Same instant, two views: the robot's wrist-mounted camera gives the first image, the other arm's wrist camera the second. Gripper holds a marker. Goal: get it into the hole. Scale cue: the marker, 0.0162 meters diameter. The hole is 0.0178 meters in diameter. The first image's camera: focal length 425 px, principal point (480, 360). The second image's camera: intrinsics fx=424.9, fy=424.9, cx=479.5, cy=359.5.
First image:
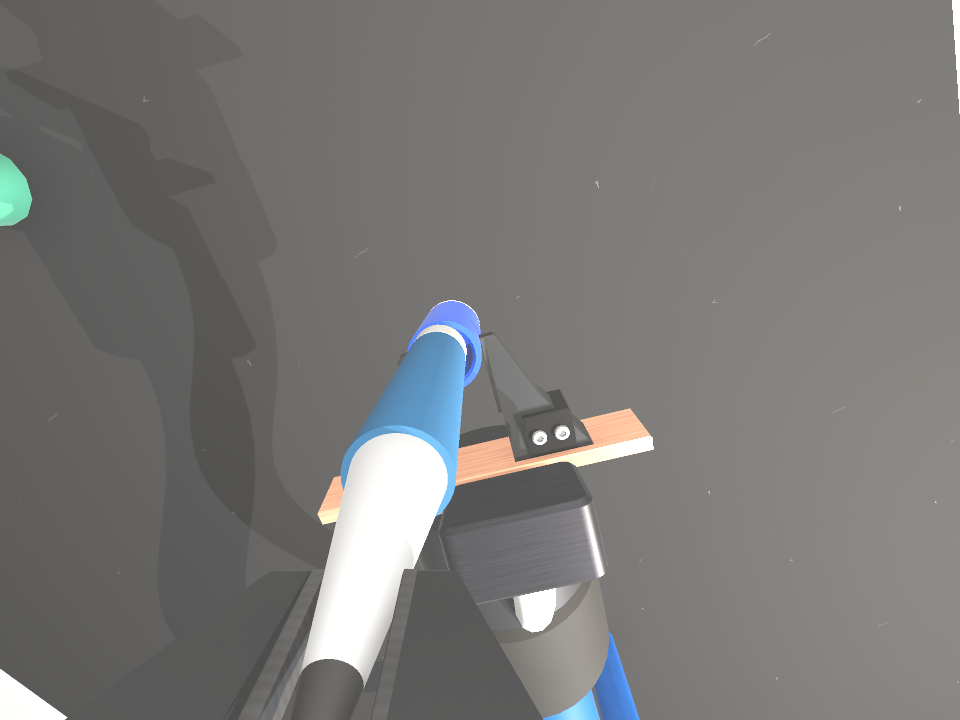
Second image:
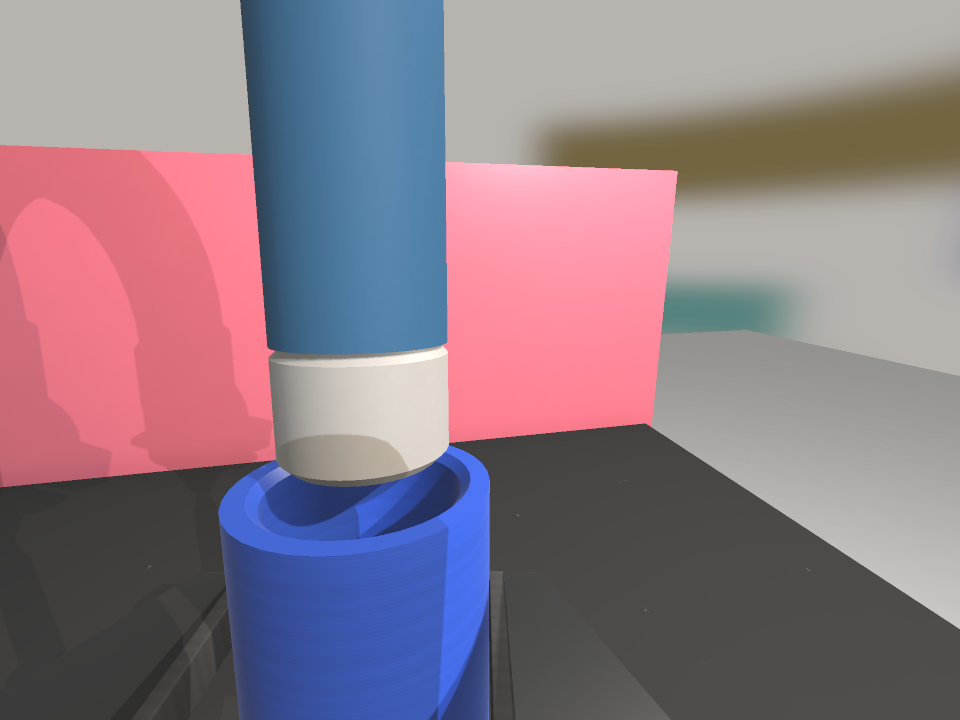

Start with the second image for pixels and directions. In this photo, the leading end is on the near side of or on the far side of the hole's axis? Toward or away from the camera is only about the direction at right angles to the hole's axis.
far side
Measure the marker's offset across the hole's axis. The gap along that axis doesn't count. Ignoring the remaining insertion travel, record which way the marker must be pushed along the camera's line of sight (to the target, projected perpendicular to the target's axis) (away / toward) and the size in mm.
Toward, 2.9 mm
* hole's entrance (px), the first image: (444, 357)
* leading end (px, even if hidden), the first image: (440, 350)
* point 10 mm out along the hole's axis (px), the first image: (442, 366)
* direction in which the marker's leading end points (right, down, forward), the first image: [-0.01, -0.27, 0.96]
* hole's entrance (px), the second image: (364, 480)
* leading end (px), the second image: (367, 454)
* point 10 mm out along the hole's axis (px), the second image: (359, 374)
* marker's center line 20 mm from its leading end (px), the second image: (358, 246)
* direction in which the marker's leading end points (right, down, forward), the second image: [0.00, 0.99, 0.16]
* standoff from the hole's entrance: 1.3 mm
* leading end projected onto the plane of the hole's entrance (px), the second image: (367, 467)
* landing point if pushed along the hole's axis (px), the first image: (440, 348)
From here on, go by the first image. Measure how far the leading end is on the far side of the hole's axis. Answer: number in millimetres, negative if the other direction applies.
-2.2
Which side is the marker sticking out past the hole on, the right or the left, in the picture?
left
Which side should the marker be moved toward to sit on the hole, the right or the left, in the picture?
right
